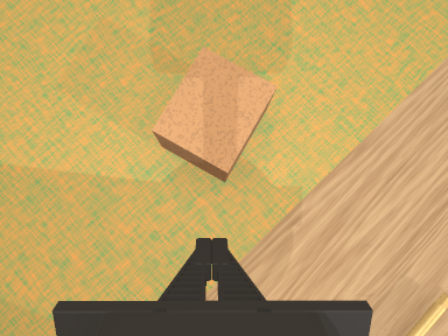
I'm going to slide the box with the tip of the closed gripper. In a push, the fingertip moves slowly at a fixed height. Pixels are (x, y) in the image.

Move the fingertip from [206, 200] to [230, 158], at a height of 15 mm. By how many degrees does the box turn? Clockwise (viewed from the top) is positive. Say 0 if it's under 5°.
-17
